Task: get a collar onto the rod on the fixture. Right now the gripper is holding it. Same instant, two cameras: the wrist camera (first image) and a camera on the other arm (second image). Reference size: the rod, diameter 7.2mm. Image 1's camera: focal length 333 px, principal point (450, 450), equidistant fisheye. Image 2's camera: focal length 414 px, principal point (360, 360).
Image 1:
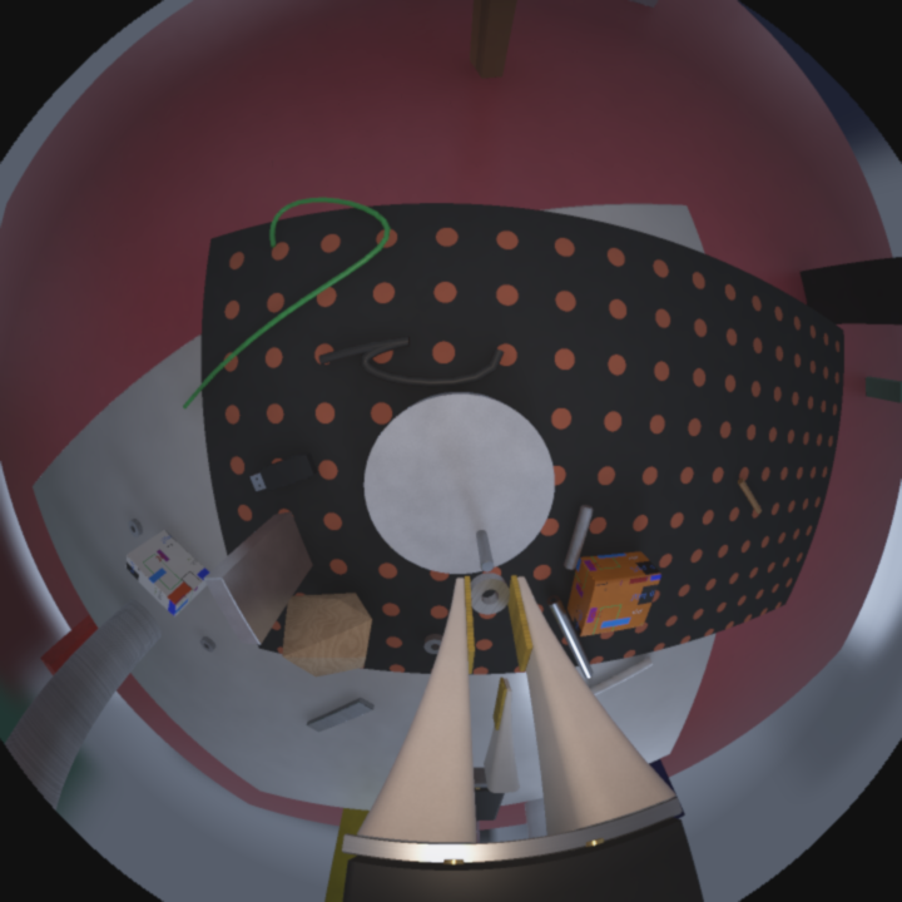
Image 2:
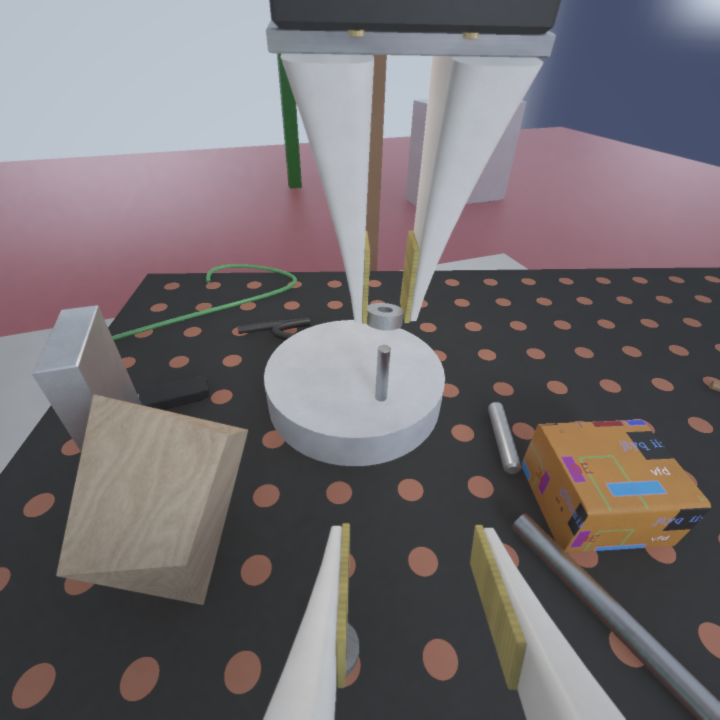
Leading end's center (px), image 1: (487, 590)
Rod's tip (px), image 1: (487, 566)
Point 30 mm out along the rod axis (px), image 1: (493, 602)
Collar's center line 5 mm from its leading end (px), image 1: (489, 594)
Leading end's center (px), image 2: (383, 323)
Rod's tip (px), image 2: (384, 347)
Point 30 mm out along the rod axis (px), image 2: (387, 299)
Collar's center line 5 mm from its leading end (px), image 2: (384, 314)
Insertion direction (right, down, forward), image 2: [-0.02, 0.78, 0.63]
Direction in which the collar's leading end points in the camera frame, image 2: [-0.08, 0.88, 0.46]
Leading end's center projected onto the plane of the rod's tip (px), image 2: (381, 350)
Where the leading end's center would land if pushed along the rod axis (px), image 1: (484, 570)

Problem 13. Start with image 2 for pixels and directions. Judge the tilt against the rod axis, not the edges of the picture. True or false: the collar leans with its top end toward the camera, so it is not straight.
False

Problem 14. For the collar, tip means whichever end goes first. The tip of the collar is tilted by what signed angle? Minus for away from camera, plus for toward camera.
+11°

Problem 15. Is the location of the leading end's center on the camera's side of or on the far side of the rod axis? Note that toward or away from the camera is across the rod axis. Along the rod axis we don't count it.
Camera's side

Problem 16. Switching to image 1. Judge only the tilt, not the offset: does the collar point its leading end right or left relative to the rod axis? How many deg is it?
6° left
